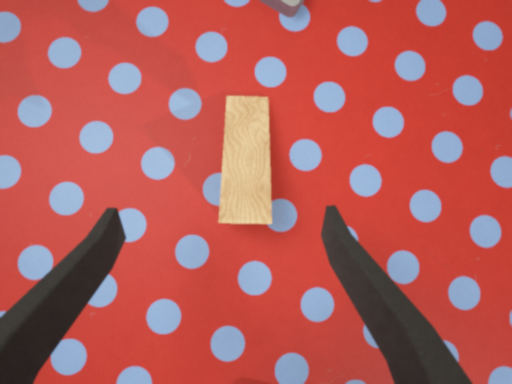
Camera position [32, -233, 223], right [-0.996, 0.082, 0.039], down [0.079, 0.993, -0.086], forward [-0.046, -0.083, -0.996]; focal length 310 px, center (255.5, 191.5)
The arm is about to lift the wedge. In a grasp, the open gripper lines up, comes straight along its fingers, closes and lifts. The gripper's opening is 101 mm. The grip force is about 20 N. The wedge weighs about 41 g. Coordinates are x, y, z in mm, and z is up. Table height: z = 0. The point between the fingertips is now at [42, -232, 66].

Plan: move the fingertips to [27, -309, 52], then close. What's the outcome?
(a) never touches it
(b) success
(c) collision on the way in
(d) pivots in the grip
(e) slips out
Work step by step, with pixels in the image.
Open fingertips: [152, 84] and [328, 85]
Their height above the table: 52 mm
Way in: clear.
Between the pads: nothing. They close 32 mm to the side of it.
Answer: a

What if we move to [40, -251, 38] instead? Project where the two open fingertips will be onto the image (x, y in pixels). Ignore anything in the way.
[141, 189] and [311, 187]

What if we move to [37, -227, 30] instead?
[154, 229] and [317, 227]

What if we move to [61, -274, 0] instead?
[129, 164] and [269, 164]

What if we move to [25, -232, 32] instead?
[173, 220] and [337, 218]
